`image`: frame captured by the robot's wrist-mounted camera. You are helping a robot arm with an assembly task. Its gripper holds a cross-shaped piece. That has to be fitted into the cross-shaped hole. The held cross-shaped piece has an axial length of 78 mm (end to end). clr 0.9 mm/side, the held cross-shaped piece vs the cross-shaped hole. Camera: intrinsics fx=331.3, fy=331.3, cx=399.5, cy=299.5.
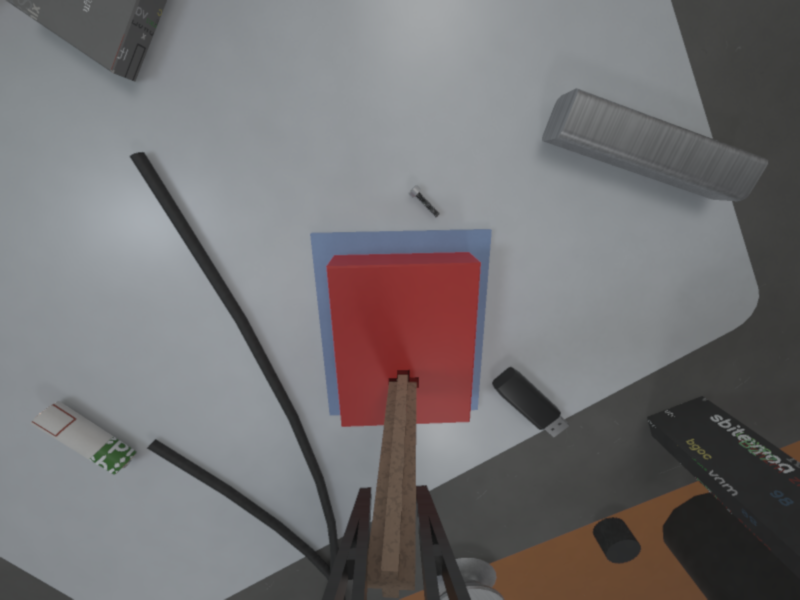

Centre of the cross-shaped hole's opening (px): [403, 383]
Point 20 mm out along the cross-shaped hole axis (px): [406, 410]
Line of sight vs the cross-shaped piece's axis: 40.2 deg
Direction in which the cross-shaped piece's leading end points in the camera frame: [0.05, -0.43, 0.90]
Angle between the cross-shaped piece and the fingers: 10.7 deg
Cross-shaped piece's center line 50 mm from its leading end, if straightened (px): [409, 474]
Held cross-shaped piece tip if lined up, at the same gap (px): [404, 387]
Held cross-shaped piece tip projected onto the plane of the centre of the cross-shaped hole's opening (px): [402, 382]

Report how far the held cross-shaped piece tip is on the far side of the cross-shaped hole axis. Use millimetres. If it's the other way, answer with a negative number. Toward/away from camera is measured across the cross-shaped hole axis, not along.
-0.7

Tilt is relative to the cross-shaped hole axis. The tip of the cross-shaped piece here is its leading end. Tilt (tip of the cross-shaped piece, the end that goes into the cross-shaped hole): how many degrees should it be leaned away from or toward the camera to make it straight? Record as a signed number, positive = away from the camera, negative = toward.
5.3°

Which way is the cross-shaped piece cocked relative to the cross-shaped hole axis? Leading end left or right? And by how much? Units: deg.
Right, 5.4 deg
